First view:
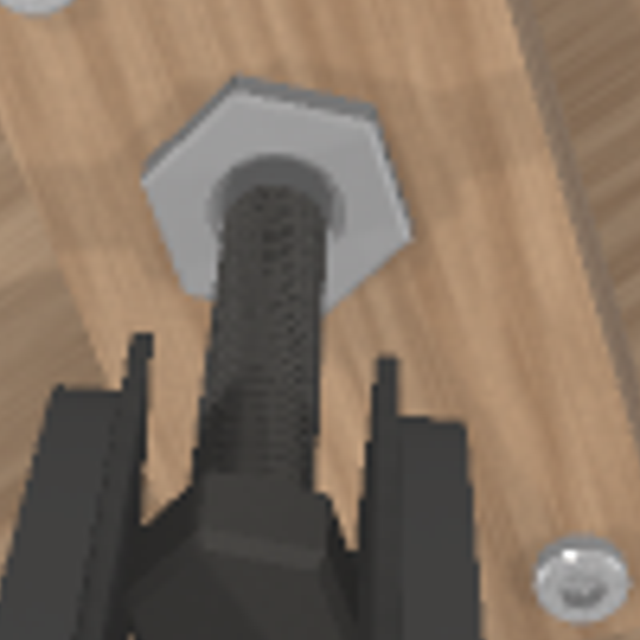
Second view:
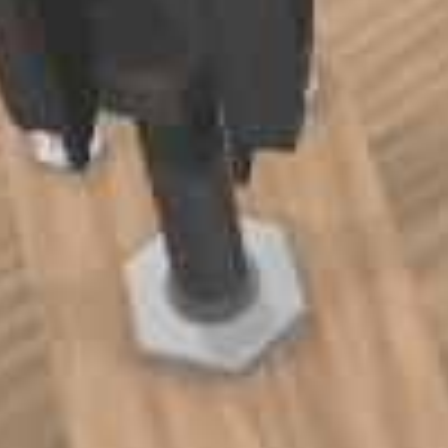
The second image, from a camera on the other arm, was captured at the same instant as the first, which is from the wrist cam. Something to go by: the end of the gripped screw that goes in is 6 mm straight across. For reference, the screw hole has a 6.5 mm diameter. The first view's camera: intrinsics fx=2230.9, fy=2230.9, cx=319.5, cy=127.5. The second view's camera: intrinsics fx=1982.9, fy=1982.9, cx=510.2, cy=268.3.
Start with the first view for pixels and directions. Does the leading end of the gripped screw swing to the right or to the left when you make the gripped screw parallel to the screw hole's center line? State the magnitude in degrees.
0°
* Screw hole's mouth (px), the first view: (276,213)
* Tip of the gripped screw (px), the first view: (275,228)
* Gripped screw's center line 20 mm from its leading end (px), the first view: (256,442)
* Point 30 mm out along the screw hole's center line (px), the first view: (246,550)
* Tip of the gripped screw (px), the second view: (210,272)
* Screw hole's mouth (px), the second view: (212,283)
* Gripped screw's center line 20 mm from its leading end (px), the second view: (181,136)
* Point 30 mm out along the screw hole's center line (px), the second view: (167,67)
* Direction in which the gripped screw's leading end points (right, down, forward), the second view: [-0.03, 0.48, 0.88]
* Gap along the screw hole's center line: 1.7 mm
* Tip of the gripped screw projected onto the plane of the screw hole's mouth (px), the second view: (212,282)
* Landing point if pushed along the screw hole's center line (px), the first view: (276,212)
